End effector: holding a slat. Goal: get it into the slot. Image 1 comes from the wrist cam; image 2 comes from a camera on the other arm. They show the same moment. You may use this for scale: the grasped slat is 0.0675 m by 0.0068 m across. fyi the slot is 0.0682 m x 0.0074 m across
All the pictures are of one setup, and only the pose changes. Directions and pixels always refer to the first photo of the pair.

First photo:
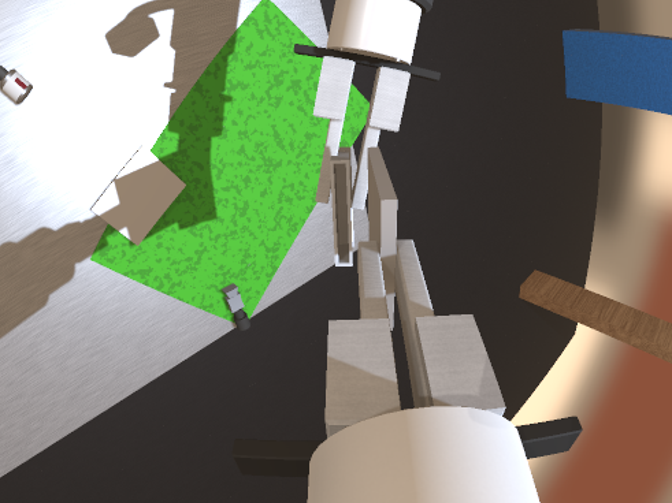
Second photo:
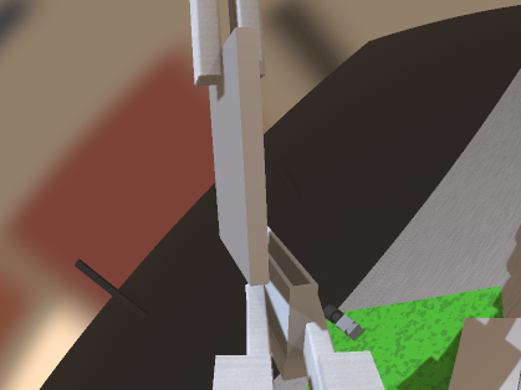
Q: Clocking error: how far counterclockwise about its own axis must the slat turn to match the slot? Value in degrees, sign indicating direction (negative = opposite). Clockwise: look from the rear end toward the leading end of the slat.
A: 0

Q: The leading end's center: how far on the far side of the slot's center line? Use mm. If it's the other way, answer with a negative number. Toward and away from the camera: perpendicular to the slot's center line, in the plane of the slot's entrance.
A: -10.2

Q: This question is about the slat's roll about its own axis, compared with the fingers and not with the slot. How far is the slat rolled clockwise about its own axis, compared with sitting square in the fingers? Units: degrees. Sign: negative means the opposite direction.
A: 0

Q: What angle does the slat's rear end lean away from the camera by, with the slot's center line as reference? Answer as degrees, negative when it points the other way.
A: 6

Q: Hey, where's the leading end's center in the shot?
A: [373, 199]

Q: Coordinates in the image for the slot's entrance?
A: [341, 215]

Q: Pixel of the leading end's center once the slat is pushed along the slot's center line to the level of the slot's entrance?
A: [373, 197]

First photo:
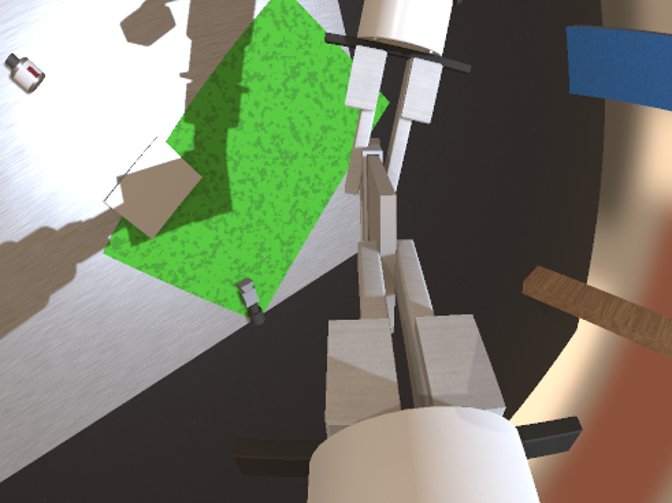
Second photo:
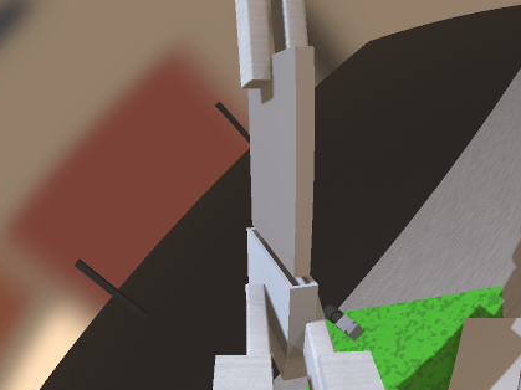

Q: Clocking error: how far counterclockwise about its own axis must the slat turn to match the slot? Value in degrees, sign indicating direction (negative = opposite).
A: 0

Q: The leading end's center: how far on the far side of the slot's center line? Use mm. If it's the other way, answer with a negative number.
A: 0.1

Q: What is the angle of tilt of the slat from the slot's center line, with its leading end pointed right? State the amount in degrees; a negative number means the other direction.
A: 0

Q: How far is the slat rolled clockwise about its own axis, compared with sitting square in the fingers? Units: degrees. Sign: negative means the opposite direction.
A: 0

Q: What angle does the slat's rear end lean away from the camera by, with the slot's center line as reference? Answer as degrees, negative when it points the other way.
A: 0

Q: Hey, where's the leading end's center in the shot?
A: [374, 208]

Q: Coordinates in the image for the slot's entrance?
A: [373, 207]

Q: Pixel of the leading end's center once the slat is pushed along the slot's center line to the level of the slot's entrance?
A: [373, 207]

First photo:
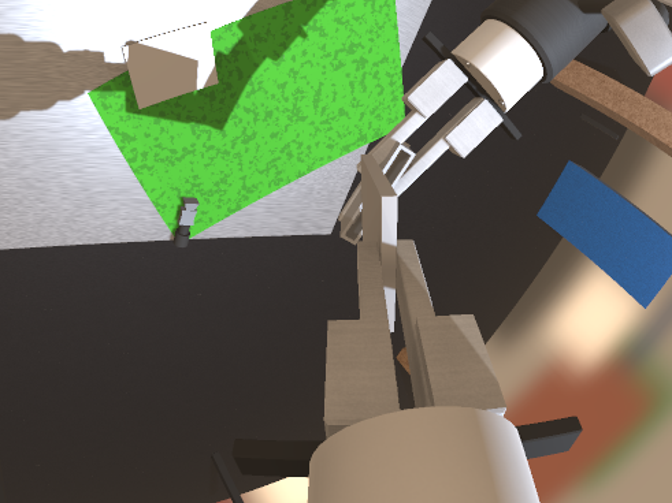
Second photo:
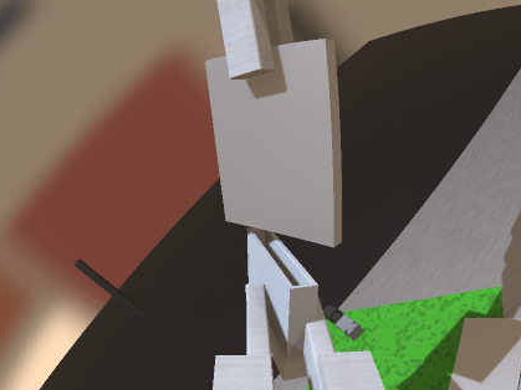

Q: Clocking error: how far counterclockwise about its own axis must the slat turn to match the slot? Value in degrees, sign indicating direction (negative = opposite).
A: -33

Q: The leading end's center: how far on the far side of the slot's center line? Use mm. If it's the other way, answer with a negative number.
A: 3.5

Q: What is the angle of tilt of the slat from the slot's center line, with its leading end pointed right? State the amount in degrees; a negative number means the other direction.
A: -3

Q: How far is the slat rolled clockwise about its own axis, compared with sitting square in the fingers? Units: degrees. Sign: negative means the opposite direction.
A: 0

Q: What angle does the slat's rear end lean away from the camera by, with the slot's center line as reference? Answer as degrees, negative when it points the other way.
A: 3

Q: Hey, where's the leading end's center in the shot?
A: [367, 206]

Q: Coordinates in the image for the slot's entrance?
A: [377, 196]

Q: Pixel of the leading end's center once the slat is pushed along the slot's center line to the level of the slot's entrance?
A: [366, 203]
